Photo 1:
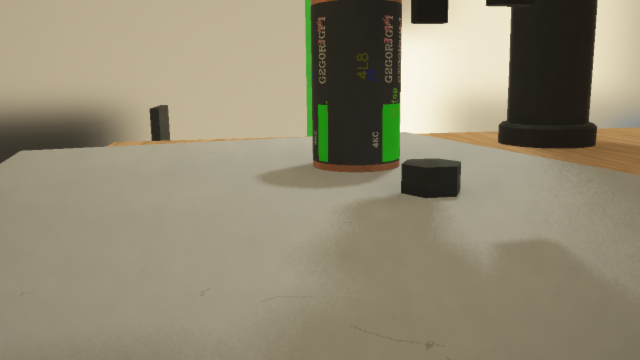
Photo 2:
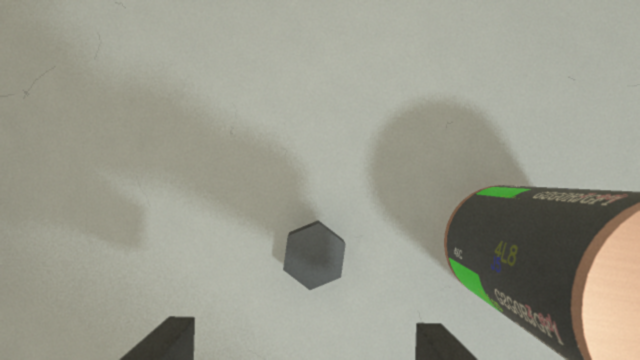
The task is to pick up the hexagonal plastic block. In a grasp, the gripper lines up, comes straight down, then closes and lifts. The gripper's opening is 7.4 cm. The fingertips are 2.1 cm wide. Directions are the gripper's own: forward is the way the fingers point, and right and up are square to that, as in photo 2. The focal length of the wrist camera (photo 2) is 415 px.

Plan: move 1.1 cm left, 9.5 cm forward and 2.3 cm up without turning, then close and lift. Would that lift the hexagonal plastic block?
Yes

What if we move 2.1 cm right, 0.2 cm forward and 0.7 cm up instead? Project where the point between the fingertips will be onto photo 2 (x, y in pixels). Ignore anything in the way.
(367, 330)
